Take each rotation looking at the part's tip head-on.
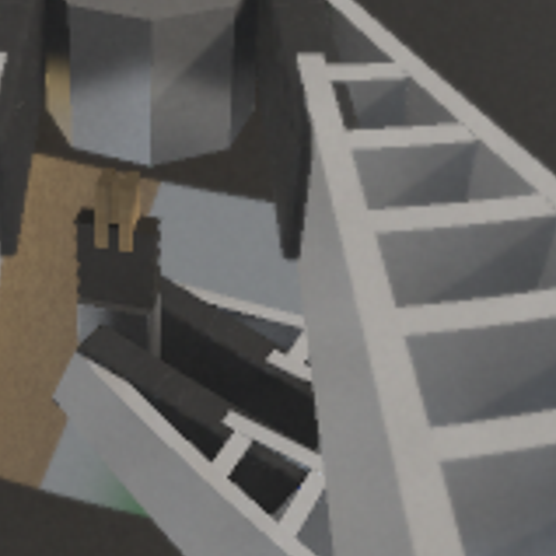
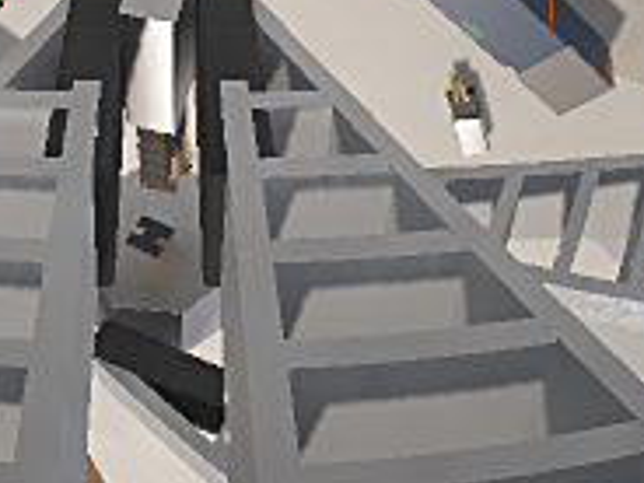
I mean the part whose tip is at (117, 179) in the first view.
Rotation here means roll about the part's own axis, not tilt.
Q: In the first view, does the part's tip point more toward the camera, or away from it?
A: toward
